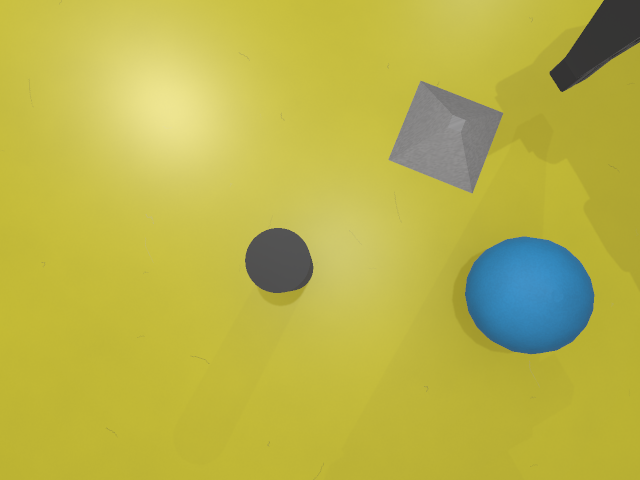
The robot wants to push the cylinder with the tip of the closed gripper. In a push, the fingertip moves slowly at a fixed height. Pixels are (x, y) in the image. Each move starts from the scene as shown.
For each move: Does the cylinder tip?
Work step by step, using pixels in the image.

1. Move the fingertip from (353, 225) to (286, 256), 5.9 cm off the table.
Center of mass: (285, 264)
The push is 5.9 cm up, and the edge of the base is 1.1 cm past the center of mass.
Tipping takes table friction over about 0.2, and most tables have more.
Answer: Yes.

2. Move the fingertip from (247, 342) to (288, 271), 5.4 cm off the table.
Center of mass: (285, 264)
The push is 5.4 cm up, and the edge of the base is 1.1 cm past the center of mass.
Tipping takes table friction over about 0.2, and most tables have more.
Answer: Yes.
